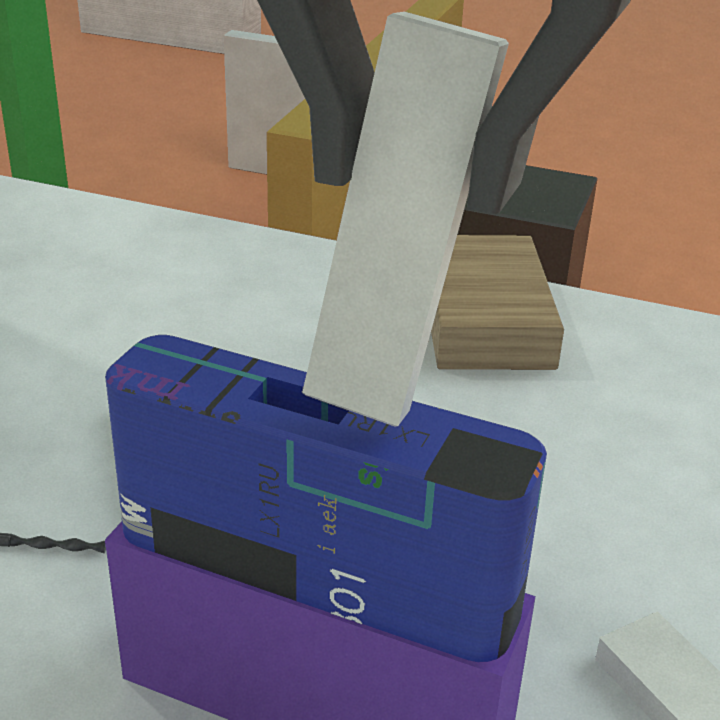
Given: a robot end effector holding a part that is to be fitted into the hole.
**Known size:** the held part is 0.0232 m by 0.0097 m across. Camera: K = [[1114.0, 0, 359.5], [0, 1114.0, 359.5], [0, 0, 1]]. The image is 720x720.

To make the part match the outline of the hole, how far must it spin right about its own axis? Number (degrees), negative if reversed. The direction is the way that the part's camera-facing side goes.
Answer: -4
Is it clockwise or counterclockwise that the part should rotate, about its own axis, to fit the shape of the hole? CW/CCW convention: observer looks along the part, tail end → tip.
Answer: clockwise
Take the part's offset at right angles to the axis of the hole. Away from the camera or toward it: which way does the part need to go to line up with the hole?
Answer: away
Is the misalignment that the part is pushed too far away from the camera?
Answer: No
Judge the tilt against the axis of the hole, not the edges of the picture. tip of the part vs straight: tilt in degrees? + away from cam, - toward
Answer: -10°
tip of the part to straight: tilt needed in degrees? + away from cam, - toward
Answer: +10°
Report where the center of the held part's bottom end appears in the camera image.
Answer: (355, 404)
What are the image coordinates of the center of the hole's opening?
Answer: (302, 400)
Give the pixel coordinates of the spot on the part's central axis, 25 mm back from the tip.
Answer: (380, 304)
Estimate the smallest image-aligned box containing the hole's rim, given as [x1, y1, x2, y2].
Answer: [247, 376, 356, 424]
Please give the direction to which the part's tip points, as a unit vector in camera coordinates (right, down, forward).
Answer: [-0.22, 0.89, 0.39]
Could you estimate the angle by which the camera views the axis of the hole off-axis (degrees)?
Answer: 54
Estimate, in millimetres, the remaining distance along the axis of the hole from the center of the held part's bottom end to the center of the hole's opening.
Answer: 6.9 mm
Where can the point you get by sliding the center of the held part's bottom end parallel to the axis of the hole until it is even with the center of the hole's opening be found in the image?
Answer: (354, 428)
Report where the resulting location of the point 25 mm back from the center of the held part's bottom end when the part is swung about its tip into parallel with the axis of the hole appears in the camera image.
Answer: (359, 310)
